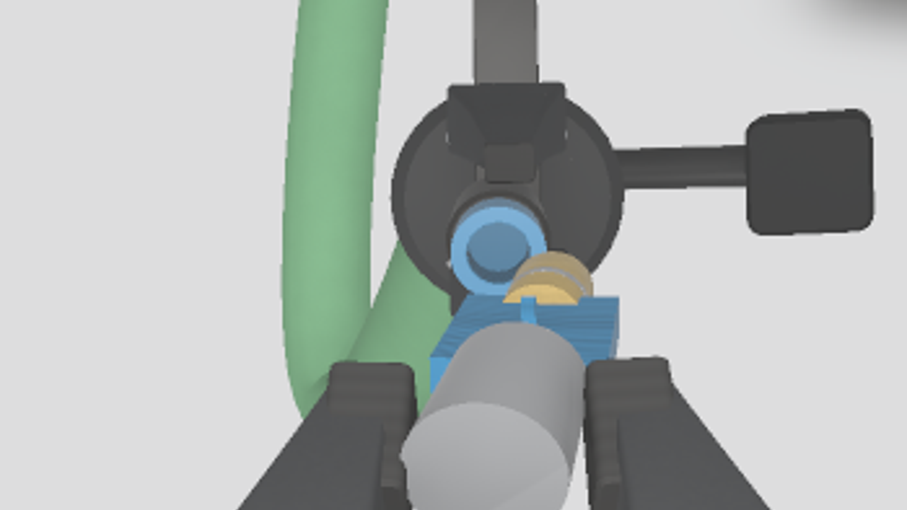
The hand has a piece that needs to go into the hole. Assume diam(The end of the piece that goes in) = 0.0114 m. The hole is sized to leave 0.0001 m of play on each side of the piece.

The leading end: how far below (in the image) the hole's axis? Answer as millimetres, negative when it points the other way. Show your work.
Leading end at [553, 287], hole at [498, 253]
Gap along the axis ≈ 43.4 mm
Pushed straight in, it lands at [540, 238]
Its miss has a component of 14.2 px up in the image
Scale that way ≈ 5.27 px/mm
Offset = 14.2 / 5.27 = 2.7 mm
Answer: -2.7
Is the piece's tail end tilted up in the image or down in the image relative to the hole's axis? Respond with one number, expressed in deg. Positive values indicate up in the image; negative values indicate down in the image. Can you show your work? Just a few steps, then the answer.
Leading end at [553, 287]
50 mm back along its center line: [492, 451]
If it were straight, that would be at [583, 396]
The difference has a component of 57.6 px down in the image
At about 9.55 px/mm, that's 57.6 / 9.55 = 6.0 mm
Its tail end leans asin(6.0 / 50) = 7° that way, so its leading end points up in the image
Answer: -7
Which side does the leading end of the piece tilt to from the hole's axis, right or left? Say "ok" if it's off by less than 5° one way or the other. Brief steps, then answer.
Leading end at [553, 287]
50 mm back along its center line: [492, 451]
If it were straight, that would be at [583, 396]
The difference has a component of 89.4 px left
At about 10.72 px/mm, that's 89.4 / 10.72 = 8.3 mm
Its tail end leans asin(8.3 / 50) = 10° that way, so its leading end points right
Answer: Right
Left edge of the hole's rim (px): [466, 253]
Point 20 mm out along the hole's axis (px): [498, 274]
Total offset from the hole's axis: 8.1 mm
